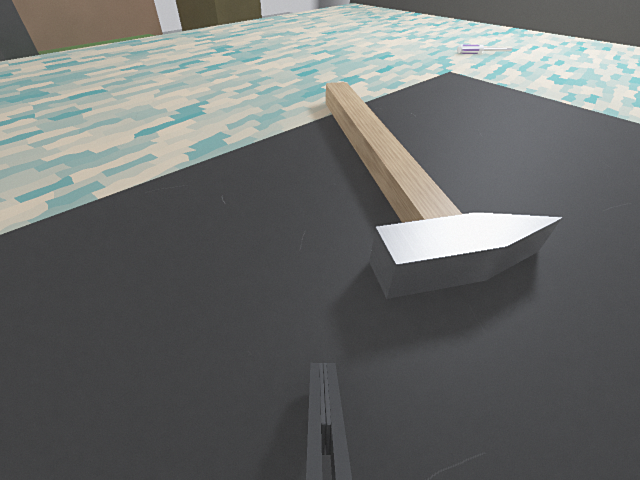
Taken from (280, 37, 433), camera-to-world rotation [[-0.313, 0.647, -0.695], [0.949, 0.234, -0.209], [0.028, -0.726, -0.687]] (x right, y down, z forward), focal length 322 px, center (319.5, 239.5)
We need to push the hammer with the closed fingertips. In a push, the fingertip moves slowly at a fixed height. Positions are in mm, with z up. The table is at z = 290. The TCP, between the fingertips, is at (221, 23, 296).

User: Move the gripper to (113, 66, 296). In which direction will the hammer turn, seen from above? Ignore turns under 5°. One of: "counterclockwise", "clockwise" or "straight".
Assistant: straight
